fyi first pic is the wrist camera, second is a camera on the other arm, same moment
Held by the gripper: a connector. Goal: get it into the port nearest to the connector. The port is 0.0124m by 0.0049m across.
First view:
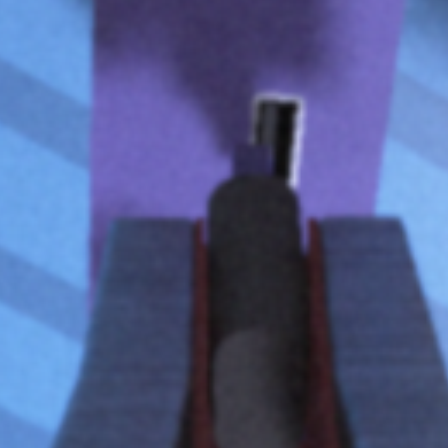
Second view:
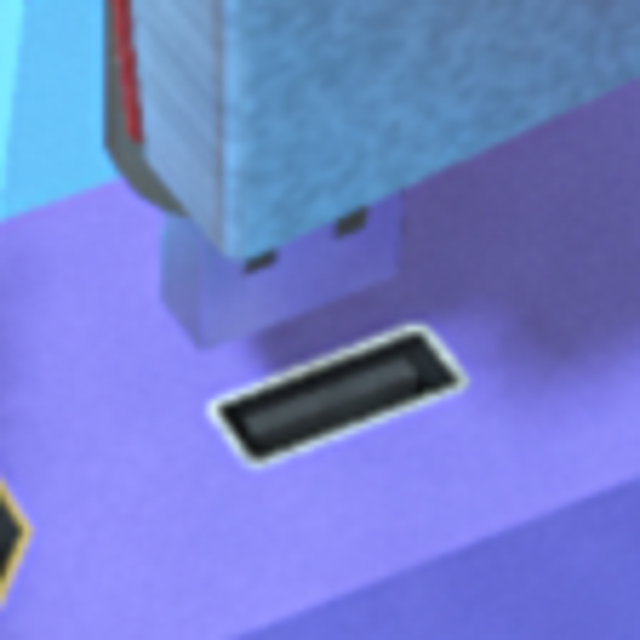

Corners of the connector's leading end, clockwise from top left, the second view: (157, 301), (355, 223), (400, 276), (200, 357)
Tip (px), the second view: (279, 289)
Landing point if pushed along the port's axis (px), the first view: (254, 156)
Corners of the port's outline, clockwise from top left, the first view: (258, 96), (300, 100), (291, 189), (250, 185)
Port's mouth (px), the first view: (274, 144)
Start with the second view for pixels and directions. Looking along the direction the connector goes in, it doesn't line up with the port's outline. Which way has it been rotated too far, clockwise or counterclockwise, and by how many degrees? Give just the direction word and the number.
counterclockwise 4
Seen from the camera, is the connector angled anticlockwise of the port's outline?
Yes
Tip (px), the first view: (250, 188)
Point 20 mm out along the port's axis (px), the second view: (323, 104)
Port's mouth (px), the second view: (337, 395)
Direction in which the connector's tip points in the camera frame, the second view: [-0.01, 0.71, 0.71]
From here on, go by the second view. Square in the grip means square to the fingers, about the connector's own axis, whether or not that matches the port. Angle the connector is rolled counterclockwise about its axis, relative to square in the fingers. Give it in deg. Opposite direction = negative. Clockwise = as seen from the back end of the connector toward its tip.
0
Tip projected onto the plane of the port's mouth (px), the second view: (285, 383)
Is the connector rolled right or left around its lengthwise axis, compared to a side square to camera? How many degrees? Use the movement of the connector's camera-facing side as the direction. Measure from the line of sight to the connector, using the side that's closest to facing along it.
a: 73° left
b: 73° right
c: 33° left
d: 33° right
d
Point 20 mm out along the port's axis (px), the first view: (262, 242)
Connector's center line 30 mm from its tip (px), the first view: (257, 344)
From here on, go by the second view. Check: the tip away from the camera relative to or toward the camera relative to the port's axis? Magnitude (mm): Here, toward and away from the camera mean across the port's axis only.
Away, 1 mm
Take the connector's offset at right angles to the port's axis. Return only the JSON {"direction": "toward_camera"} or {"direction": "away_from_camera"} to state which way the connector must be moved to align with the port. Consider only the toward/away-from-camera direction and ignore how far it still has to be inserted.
{"direction": "toward_camera"}
